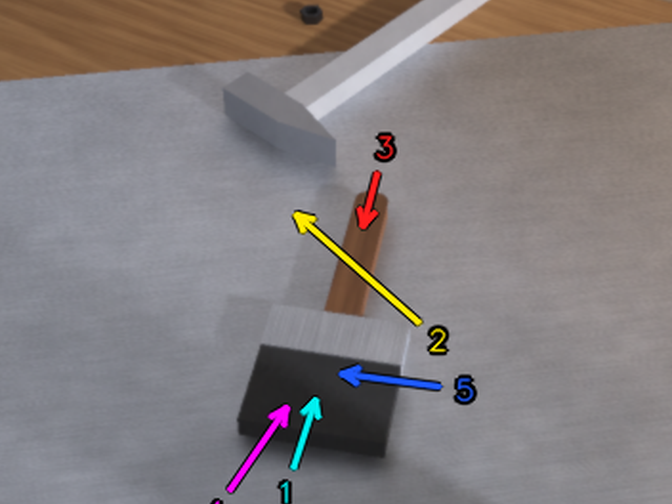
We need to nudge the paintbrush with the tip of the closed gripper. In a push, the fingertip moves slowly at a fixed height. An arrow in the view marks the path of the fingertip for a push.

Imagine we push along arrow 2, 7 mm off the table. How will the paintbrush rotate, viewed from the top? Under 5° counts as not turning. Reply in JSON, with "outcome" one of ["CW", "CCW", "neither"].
{"outcome": "CCW"}
